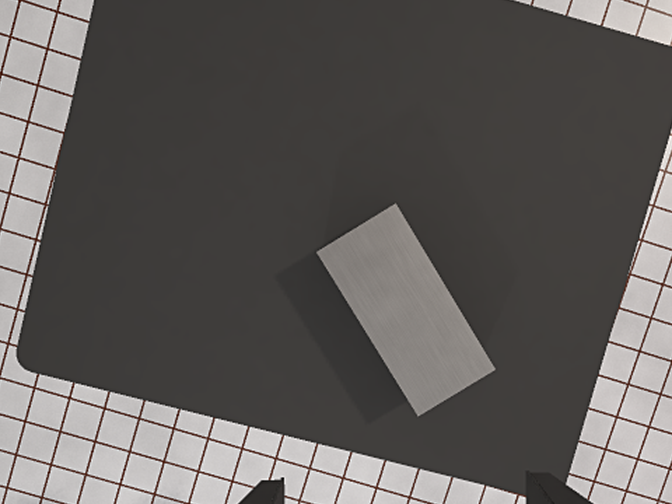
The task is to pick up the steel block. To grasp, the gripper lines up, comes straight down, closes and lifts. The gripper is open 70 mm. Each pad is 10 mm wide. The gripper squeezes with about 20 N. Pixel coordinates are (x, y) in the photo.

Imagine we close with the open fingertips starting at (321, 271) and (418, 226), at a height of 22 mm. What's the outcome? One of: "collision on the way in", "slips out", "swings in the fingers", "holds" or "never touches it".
swings in the fingers
